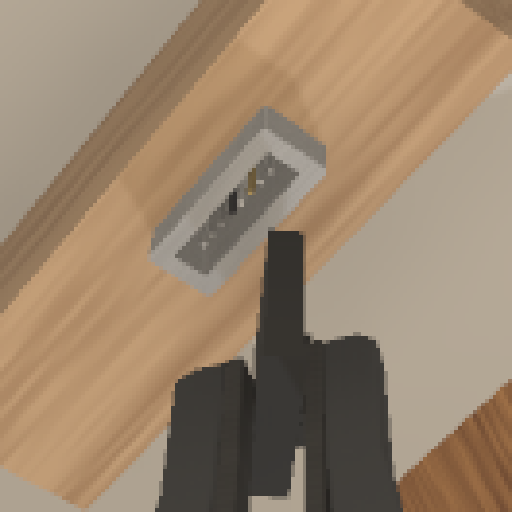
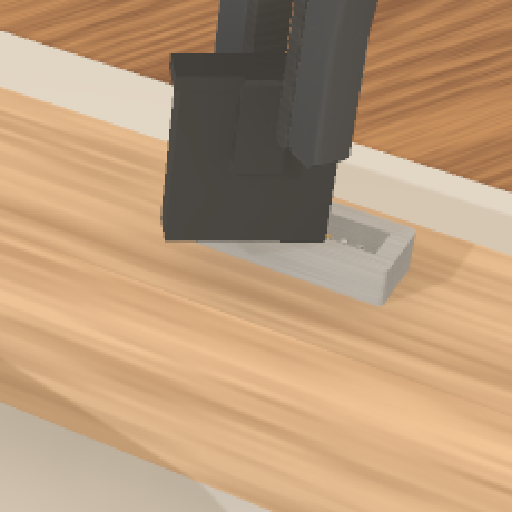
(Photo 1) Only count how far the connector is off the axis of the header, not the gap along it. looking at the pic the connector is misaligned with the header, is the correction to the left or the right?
to the left

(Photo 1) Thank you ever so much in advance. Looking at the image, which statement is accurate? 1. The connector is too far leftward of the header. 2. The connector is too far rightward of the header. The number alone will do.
2

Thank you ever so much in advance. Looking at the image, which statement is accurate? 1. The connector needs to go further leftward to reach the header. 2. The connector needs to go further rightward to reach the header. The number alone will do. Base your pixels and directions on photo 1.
1

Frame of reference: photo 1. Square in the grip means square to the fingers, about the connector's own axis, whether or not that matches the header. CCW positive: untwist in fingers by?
+21°

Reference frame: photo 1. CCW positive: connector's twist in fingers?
-21°

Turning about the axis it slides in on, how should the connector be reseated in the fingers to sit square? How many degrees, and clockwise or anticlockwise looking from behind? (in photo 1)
21 degrees anticlockwise

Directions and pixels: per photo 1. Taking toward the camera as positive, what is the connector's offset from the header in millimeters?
-9 mm

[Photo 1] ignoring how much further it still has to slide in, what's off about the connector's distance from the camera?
it's too far

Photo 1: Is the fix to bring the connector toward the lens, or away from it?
Toward the lens, 9 mm.

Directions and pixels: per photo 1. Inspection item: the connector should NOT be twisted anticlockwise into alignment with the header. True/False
True
